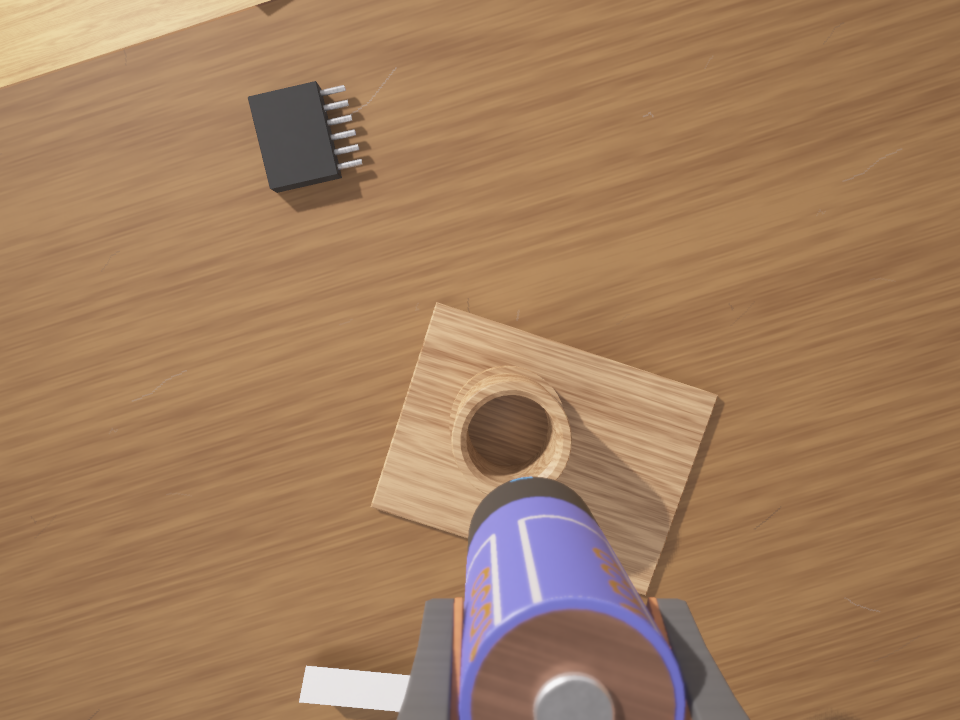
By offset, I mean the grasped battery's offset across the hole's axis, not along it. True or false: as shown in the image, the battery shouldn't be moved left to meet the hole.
False
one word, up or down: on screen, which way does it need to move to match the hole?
up
